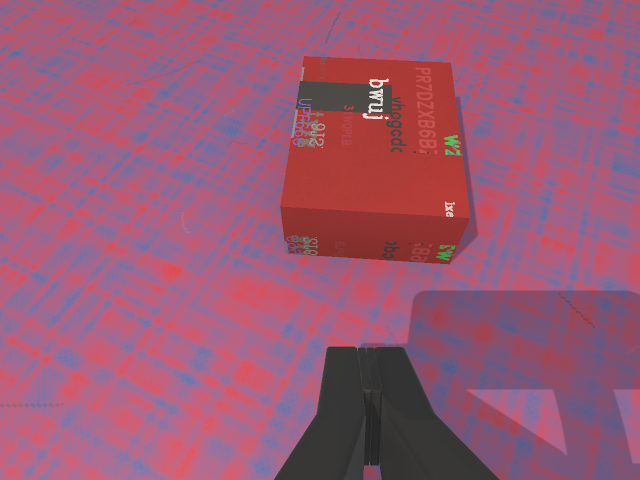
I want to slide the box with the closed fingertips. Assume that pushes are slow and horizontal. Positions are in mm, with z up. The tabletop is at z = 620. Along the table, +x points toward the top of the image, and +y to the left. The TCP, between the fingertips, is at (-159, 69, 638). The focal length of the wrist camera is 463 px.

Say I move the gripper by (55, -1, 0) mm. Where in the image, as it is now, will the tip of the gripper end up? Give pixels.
(359, 202)

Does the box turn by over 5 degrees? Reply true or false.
false
